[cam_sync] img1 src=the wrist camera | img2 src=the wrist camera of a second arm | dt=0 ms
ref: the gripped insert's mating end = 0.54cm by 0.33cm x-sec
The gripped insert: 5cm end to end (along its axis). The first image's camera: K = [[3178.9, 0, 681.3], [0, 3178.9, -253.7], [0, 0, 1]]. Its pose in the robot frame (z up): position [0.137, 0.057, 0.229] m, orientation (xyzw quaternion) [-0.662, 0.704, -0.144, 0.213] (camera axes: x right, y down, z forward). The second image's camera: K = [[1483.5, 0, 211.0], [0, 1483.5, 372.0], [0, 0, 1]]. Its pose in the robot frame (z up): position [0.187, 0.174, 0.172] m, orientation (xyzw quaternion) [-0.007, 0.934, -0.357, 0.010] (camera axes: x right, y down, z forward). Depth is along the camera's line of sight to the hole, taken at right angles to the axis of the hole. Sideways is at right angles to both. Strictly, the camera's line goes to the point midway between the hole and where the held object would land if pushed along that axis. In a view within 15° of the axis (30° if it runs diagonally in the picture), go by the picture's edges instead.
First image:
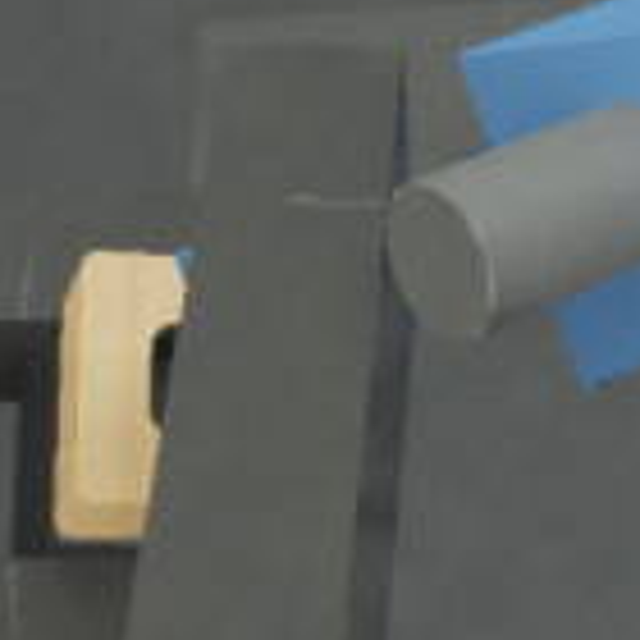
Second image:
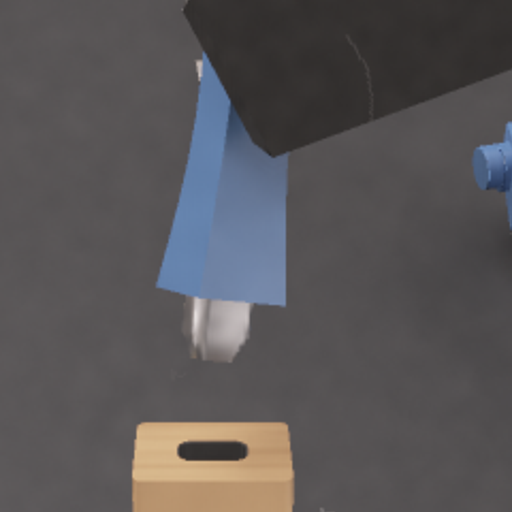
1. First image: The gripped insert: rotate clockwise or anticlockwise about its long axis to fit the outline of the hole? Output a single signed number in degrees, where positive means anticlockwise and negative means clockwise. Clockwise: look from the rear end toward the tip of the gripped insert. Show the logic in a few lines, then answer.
Across its tip, its midline runs from (208, 293) to (231, 357)
Matched to the hole, that would run from (221, 292) to (217, 359)
So it's rolled about 27° anticlockwise
Final answer: -27
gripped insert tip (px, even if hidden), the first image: (219, 325)
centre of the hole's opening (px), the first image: (187, 379)
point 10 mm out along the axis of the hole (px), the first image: (226, 314)
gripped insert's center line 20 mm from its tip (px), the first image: (432, 248)
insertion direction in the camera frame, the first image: [-0.32, 0.47, 0.82]
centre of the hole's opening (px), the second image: (212, 450)
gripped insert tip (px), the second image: (212, 359)
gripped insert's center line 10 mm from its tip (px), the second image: (228, 236)
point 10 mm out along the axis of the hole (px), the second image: (212, 339)
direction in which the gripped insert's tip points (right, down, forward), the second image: [-0.13, 0.98, 0.12]
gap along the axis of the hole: 8.2 mm
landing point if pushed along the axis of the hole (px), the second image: (212, 450)
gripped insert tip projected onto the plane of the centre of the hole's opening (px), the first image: (187, 378)
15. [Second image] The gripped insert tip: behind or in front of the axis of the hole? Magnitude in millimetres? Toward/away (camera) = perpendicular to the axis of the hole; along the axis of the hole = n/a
0.0 mm
